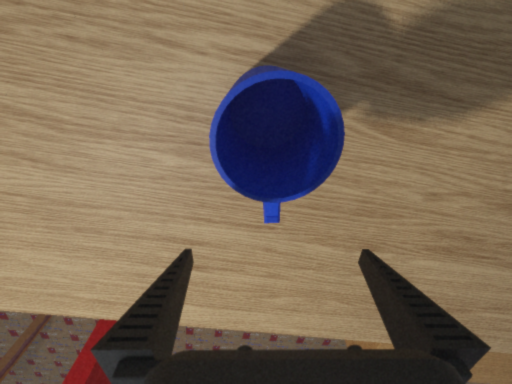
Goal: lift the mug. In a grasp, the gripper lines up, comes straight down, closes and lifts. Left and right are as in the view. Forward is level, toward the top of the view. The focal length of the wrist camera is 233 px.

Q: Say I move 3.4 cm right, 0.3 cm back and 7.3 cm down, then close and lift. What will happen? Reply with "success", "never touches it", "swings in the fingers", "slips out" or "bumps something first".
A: success

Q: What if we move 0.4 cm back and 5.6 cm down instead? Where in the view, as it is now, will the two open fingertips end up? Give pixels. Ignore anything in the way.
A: [208, 207] and [331, 208]

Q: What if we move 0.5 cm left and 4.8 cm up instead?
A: [154, 341] and [393, 340]

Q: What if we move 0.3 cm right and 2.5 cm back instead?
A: [203, 283] and [356, 283]

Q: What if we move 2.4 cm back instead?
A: [197, 282] and [351, 282]

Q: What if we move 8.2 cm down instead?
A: [213, 188] and [323, 189]

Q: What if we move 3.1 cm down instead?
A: [202, 223] and [342, 224]

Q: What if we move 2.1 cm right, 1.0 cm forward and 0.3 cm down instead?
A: [228, 238] and [396, 239]
